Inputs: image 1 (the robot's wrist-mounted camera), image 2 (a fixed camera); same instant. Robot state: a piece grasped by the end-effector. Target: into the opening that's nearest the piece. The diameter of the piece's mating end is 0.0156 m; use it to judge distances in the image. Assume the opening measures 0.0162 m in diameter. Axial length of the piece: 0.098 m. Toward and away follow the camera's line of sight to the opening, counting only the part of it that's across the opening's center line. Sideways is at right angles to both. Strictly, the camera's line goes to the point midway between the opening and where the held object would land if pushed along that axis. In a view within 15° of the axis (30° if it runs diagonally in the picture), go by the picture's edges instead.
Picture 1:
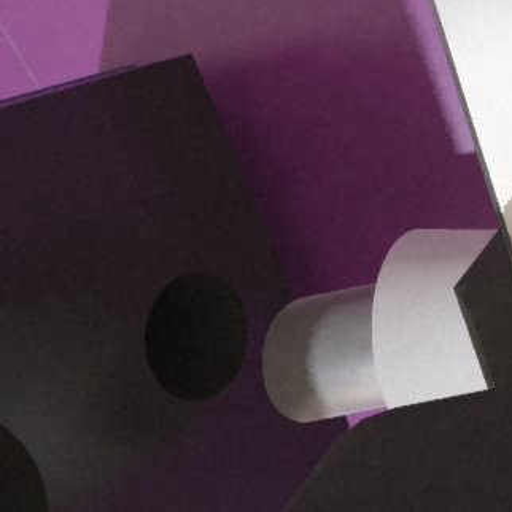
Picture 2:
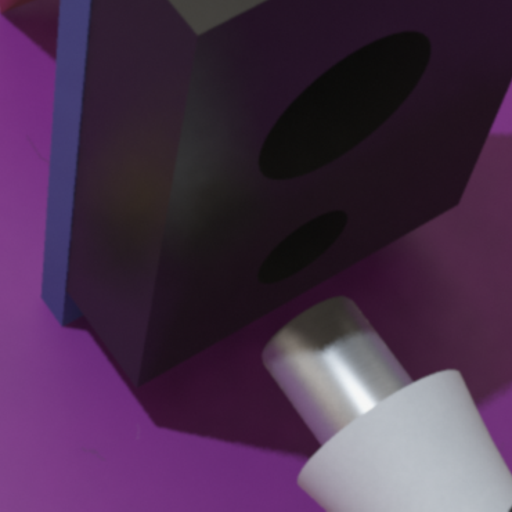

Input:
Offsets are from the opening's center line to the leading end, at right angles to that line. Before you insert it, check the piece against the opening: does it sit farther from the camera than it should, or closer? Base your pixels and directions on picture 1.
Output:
Farther

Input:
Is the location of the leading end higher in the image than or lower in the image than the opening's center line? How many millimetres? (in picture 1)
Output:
lower, 6 mm

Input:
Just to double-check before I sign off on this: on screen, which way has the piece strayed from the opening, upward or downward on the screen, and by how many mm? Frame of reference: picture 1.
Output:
Downward, 6 mm

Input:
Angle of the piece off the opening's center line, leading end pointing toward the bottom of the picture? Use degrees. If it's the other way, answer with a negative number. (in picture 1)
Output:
-1

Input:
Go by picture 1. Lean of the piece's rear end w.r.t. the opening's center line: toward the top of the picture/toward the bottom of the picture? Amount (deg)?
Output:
down, 1 deg

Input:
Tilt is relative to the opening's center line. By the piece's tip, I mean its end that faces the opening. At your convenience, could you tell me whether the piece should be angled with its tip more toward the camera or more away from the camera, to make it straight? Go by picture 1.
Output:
Away

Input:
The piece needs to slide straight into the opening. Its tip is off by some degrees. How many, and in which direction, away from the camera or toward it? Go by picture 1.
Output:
2 degrees, toward the camera.

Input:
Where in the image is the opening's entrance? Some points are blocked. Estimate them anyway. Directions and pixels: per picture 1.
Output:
(200, 334)

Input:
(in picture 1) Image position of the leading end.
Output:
(302, 359)

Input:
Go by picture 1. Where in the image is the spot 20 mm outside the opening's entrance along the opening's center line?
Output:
(344, 303)

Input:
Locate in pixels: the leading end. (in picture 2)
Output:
(305, 328)

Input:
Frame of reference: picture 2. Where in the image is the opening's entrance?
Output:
(302, 247)

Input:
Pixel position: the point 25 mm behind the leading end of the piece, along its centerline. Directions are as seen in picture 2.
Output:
(409, 471)

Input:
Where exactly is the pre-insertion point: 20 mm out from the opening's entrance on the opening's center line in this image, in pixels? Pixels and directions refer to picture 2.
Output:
(387, 352)

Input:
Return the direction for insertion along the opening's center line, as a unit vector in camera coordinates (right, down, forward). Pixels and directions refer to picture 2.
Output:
[-0.52, -0.72, 0.45]

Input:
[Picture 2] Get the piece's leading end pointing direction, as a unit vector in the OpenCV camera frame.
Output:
[-0.50, -0.75, 0.44]

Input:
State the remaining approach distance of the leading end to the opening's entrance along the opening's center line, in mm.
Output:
10 mm

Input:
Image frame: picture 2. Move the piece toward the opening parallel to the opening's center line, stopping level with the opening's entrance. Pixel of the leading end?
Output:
(262, 274)

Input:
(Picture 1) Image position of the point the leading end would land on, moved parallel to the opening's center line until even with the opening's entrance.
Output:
(229, 374)

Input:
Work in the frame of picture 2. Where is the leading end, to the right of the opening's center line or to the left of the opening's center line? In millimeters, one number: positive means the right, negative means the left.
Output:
-7
